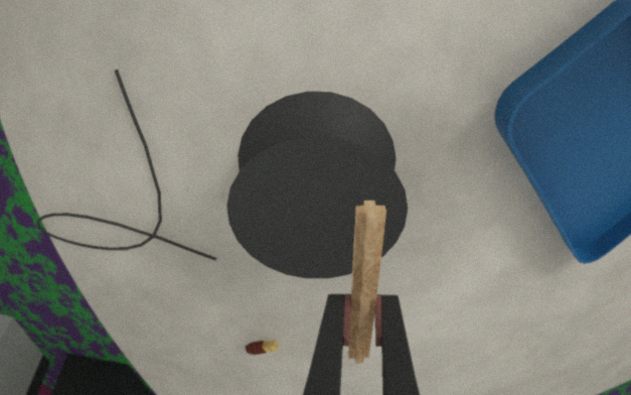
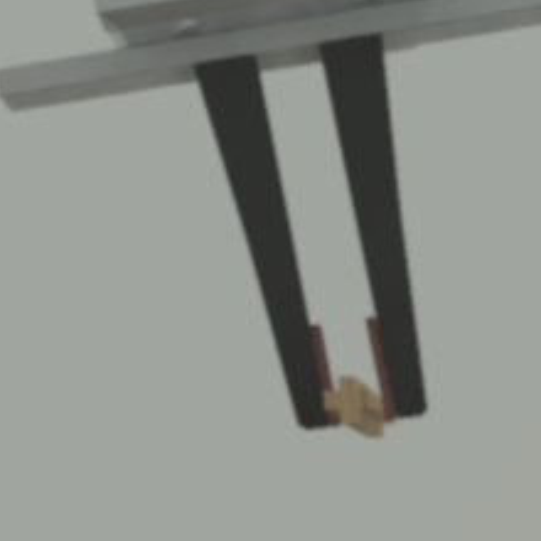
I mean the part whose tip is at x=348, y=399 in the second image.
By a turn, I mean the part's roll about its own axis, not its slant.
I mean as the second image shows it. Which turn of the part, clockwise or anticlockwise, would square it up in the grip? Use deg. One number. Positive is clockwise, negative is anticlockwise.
-7

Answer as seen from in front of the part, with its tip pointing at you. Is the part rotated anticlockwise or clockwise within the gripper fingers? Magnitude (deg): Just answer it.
7° clockwise

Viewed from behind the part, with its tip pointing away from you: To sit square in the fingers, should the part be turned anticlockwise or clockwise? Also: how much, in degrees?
7° clockwise

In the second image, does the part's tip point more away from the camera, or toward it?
Toward
